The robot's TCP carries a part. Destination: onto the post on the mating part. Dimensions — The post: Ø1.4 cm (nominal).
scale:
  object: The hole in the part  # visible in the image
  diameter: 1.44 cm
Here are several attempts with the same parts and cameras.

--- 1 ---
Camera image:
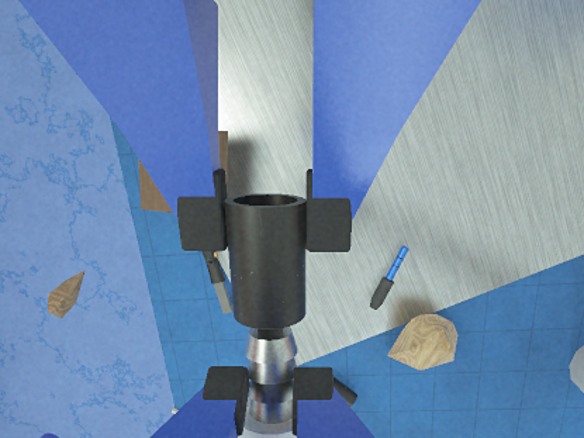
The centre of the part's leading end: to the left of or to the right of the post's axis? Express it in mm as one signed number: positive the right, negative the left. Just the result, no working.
0.0
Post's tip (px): (270, 330)

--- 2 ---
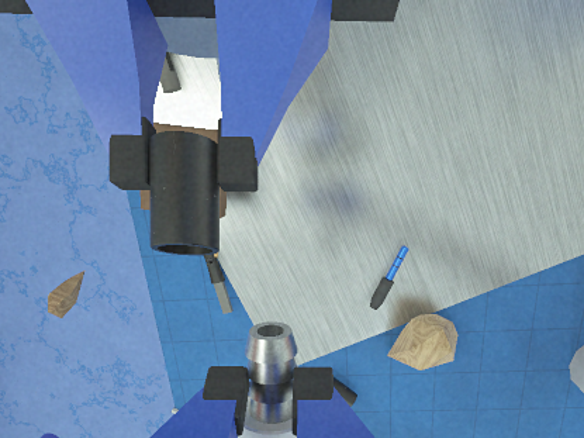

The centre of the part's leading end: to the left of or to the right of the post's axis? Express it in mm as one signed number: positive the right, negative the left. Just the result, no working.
-20.1
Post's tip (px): (270, 330)

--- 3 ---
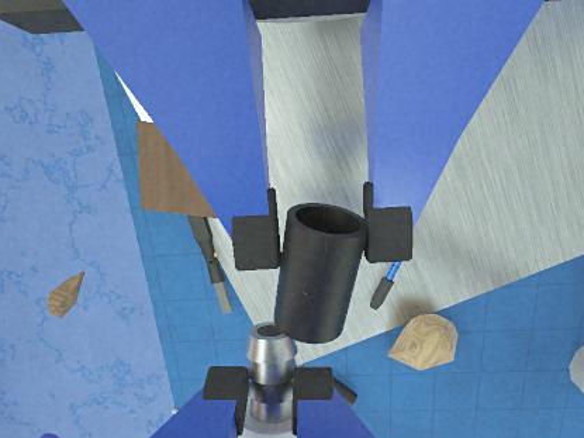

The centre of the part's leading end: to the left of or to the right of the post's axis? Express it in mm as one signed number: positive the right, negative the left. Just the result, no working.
+9.7
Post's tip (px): (270, 330)

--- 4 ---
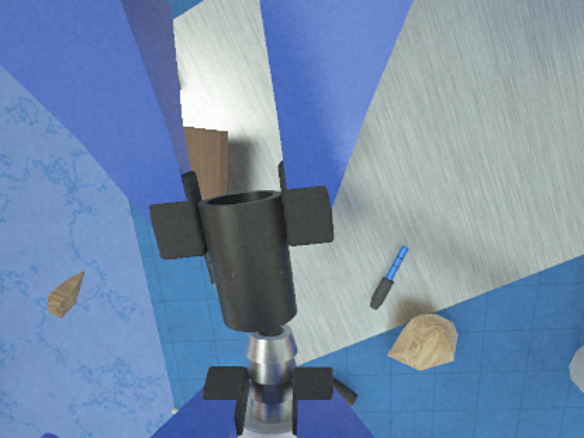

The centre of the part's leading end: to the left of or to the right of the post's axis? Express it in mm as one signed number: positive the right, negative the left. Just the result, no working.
-2.3
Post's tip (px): (270, 330)

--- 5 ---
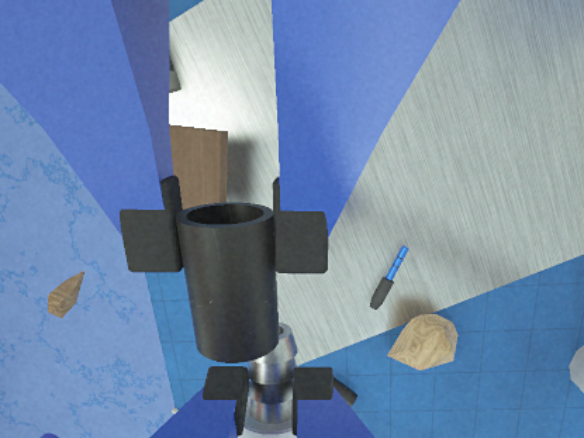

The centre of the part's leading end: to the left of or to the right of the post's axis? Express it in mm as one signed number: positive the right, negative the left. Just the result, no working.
-7.6
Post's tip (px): (270, 330)

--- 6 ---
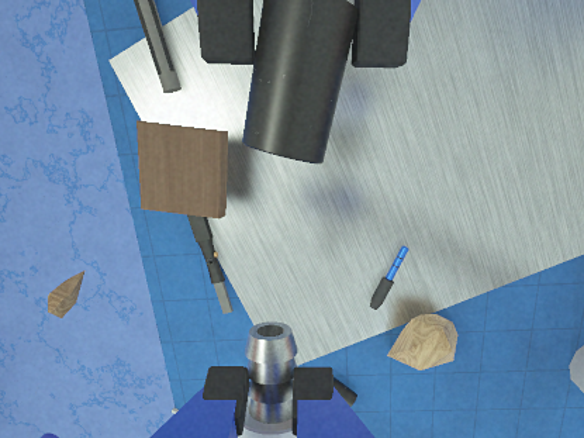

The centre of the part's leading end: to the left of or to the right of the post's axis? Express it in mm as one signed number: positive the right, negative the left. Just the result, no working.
+4.1
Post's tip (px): (270, 330)

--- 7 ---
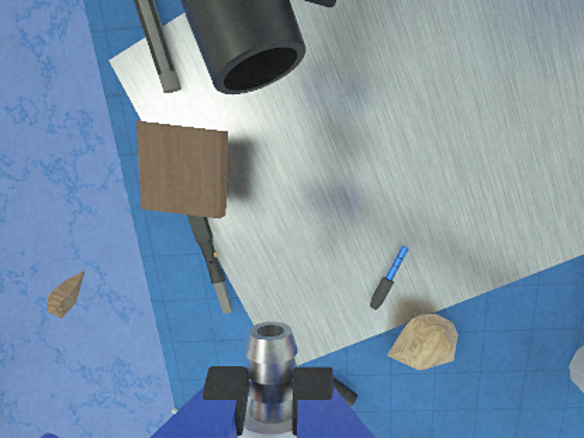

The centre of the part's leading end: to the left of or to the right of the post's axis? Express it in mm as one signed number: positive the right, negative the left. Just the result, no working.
0.0
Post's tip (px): (270, 330)

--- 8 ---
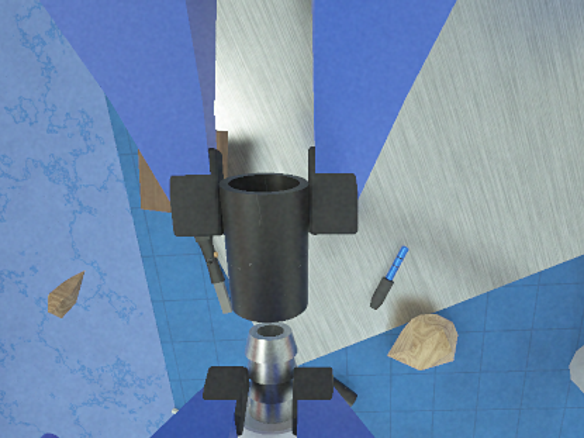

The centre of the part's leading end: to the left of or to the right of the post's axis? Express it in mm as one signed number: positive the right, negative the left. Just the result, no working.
+0.1
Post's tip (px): (270, 330)
